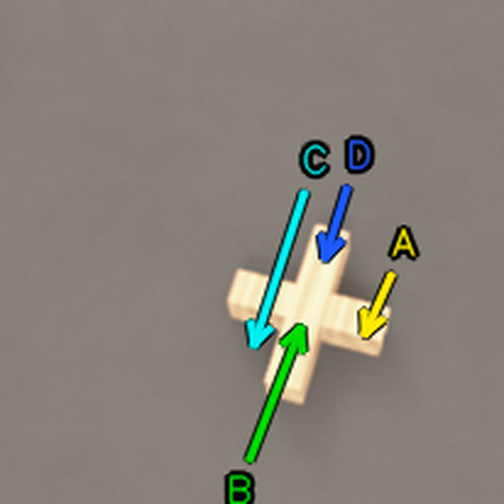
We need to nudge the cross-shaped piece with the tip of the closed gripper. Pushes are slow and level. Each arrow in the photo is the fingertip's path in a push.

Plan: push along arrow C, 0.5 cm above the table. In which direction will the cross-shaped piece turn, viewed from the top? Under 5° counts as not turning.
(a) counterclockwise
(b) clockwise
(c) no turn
a
